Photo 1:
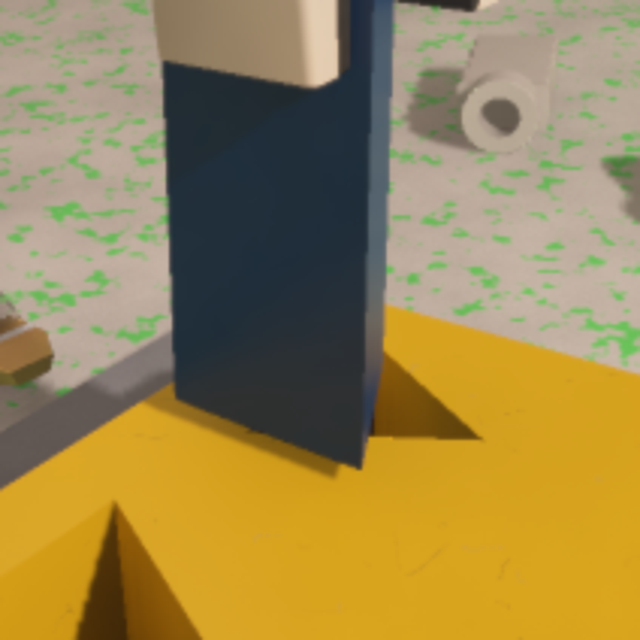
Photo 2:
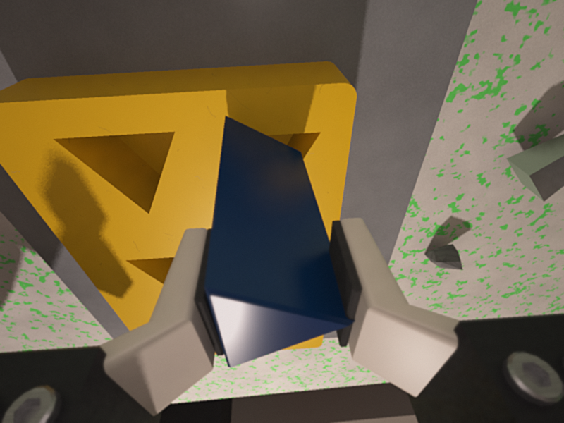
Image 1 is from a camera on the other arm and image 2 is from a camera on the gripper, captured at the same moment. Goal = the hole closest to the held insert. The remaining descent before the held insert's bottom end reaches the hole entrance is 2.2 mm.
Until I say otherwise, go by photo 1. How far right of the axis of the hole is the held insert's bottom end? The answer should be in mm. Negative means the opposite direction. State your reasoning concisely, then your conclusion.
Tip at [306, 412], hole at [367, 402]
Gap along the axis ≈ 2.2 mm
Pushed straight in, it lands at [306, 426]
Its miss has a component of 61.2 px left
Scale that way ≈ 7.12 px/mm
Offset = 61.2 / 7.12 = 8.6 mm
Answer: -8.6

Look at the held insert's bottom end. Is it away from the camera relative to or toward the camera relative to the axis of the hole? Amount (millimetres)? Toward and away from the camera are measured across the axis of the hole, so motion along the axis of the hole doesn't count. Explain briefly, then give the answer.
Photo 1: tip at [306, 412], hole at [367, 402]
Photo 2: tip at [254, 153], hole at [279, 156]
Let g be the gap along the axis, d the offset away from photo 1's camera, and s the offset to the right in photo 1
s ≈ -8.6 mm
In photo 1 it looks -1.4 mm out along the axis: 0.87 g + 0.49 d + 0.01 s = -1.4
In photo 2 it looks -10.0 mm across the axis (right is positive): 0.86 d + 0.51 s = -10.0
Solving: g = 2.2 mm, d = -6.5 mm
Answer: 6.5 mm toward

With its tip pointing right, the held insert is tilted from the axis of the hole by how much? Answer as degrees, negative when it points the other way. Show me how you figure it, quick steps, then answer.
Tip at [306, 412]
30 mm back along its center line: [307, 207]
If it were straight, that would be at [301, 210]
The difference has a component of 5.7 px right
At about 7.75 px/mm, that's 5.7 / 7.75 = 0.7 mm
Its rear end leans asin(0.7 / 30) = 1° that way, so its tip points left
Answer: -1

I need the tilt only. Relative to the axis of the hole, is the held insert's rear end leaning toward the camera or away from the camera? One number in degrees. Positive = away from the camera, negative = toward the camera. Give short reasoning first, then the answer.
If it were straight, the held insert would be seen about 60° from end-on
It's seen about 62° from end-on
Its rear end leans 62 - 60 = 2° away from the camera, so its tip points toward the camera
Answer: 2

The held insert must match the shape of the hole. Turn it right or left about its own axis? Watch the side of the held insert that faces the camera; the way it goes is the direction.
Right

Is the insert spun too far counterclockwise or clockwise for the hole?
Clockwise
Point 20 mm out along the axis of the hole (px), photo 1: [367, 274]
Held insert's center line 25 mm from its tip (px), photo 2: [256, 190]
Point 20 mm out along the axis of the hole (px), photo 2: [283, 184]
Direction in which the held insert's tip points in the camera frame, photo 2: [-0.09, -0.64, 0.76]
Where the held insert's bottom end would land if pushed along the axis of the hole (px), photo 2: [254, 150]
